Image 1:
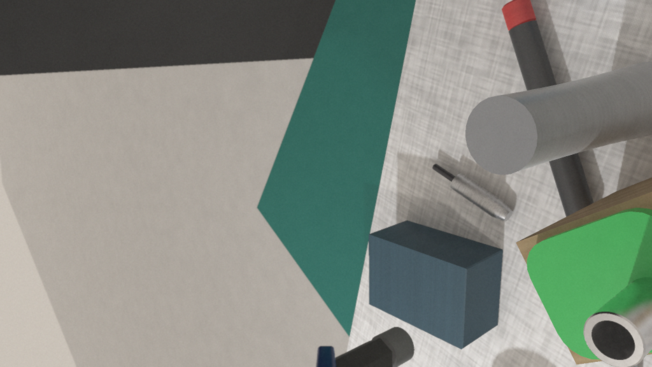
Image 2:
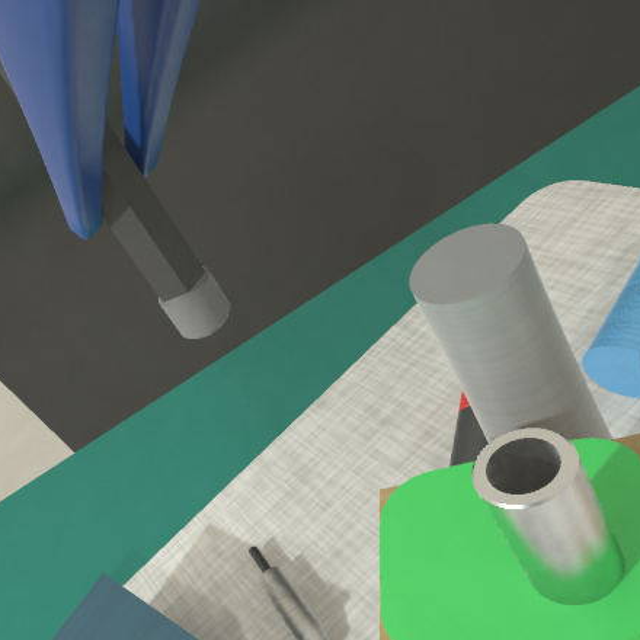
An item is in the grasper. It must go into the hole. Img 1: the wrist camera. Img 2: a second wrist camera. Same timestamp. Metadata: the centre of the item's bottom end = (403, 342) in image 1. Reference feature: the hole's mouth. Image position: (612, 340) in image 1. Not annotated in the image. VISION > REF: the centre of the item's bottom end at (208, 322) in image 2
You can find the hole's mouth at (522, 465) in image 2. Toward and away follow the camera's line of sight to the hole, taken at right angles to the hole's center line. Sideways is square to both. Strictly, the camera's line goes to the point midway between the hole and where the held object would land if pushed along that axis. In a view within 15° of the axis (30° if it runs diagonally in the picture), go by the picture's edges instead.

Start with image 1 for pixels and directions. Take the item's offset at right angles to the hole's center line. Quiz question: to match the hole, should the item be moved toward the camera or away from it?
Toward it
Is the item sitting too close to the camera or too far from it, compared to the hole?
Too far
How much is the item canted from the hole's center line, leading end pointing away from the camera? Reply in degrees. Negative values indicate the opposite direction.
+2
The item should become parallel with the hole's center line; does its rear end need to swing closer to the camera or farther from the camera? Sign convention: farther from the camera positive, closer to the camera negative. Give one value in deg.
+2
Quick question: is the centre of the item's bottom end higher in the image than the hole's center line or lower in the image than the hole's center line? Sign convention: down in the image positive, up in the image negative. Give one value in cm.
-2.98
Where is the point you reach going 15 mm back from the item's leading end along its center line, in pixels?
(366, 362)
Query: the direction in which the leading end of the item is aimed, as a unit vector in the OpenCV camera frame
[0.75, -0.15, 0.64]
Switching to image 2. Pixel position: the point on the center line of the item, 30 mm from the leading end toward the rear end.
(110, 180)
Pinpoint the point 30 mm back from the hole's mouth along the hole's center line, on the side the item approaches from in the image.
(452, 330)
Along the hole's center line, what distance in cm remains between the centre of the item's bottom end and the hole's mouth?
3.21 cm
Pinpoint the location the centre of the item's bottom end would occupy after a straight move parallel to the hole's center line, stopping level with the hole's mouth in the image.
(294, 435)
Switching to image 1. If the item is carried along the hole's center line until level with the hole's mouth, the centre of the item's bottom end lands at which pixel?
(468, 304)
